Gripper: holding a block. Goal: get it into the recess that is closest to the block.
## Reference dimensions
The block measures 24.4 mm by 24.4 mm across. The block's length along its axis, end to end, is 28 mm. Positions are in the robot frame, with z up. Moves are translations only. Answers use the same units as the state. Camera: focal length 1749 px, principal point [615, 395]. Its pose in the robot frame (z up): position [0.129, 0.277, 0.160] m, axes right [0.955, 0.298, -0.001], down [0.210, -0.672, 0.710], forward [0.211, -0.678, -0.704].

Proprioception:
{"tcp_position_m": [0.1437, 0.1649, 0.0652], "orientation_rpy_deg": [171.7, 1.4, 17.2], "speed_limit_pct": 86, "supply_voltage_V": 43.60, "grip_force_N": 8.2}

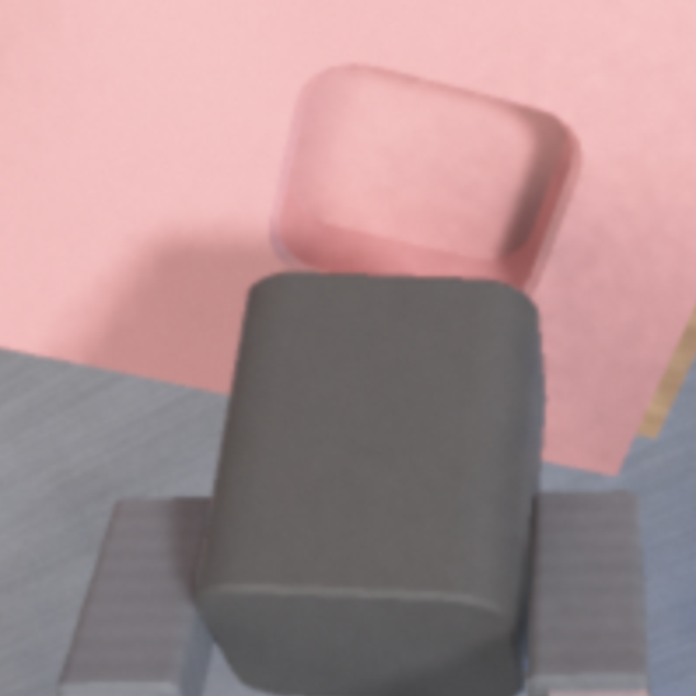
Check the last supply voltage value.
43.60 V

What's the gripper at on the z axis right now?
0.0652 m

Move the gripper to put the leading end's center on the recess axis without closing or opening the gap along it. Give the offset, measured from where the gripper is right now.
[0.0000, 0.0001, 0.0000]
